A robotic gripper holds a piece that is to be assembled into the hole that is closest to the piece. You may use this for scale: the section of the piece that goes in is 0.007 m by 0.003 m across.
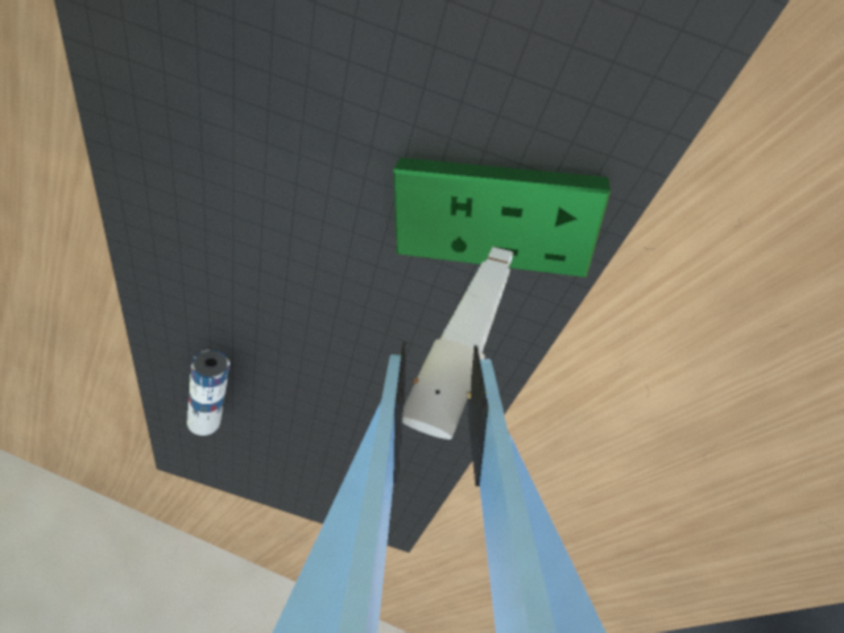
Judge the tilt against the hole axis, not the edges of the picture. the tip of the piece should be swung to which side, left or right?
left
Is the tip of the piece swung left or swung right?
It's swung right.
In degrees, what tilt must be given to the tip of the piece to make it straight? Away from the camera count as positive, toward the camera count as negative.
+9.8°
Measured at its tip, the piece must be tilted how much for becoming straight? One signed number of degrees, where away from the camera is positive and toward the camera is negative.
+9.8°
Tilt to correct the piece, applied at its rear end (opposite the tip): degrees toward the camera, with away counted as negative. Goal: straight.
9.8°
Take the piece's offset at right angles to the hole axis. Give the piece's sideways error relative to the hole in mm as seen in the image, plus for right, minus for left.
-1 mm
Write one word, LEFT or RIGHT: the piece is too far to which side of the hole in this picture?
LEFT
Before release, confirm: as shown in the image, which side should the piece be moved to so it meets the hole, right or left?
Right
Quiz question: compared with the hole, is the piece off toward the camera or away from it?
Toward it
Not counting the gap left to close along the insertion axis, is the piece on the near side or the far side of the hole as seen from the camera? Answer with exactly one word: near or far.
near
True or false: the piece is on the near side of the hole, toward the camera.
True
